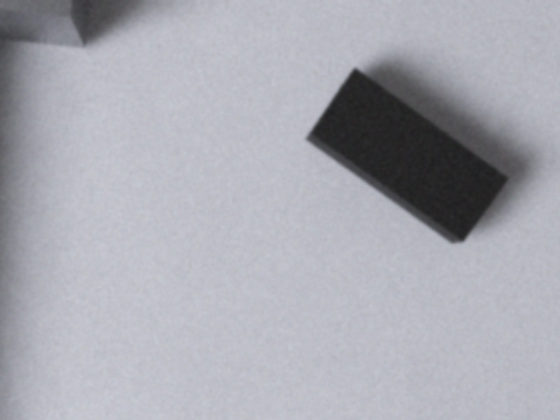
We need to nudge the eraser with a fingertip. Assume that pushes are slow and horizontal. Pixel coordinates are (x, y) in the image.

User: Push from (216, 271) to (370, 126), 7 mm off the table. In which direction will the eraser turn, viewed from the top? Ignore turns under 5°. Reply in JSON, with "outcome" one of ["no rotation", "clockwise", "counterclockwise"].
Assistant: {"outcome": "clockwise"}
